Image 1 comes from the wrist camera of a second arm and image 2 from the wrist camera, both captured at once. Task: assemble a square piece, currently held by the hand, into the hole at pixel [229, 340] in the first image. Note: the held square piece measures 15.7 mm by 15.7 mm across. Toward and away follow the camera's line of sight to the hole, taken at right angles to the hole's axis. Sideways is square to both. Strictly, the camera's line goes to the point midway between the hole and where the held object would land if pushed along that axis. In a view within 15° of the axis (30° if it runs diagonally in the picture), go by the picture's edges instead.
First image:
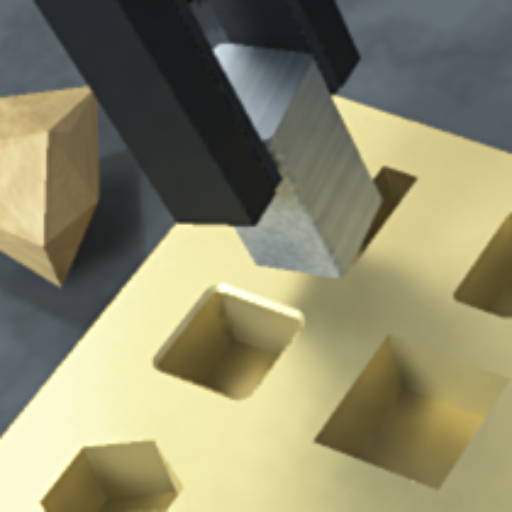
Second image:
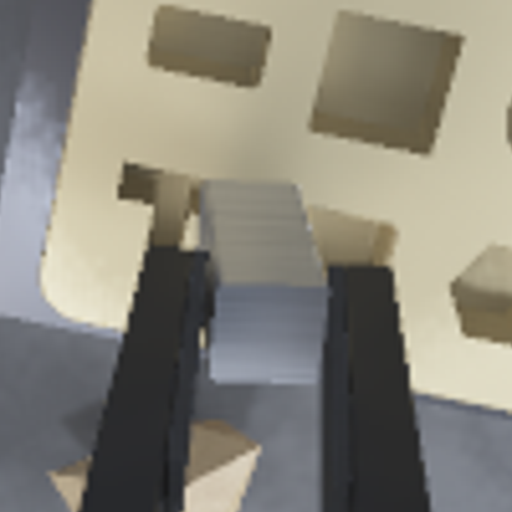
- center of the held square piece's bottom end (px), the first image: x=318, y=229
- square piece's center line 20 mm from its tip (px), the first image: x=273, y=146
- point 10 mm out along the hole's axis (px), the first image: x=214, y=299
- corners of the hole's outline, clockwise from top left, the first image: x=214, y=285, x=304, y=317, x=244, y=399, x=152, y=364
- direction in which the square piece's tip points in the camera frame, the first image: [0.16, 0.63, 0.76]
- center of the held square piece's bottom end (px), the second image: x=246, y=224
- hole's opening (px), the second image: x=337, y=261
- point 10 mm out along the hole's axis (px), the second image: x=343, y=285
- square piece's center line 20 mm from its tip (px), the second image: x=259, y=288
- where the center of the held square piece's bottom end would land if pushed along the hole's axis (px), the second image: x=244, y=204
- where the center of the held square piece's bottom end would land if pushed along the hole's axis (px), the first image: x=329, y=268
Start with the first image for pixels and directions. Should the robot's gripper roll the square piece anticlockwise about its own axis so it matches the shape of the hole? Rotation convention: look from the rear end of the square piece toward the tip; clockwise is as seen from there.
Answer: no
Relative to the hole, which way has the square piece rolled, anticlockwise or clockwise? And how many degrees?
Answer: anticlockwise, 8°
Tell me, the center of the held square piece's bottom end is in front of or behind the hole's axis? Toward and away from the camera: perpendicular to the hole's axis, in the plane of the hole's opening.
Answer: behind
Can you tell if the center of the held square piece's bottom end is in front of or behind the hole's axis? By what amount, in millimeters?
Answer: behind, 7 mm
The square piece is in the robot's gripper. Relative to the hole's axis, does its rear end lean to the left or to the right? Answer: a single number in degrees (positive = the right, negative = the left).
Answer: -8
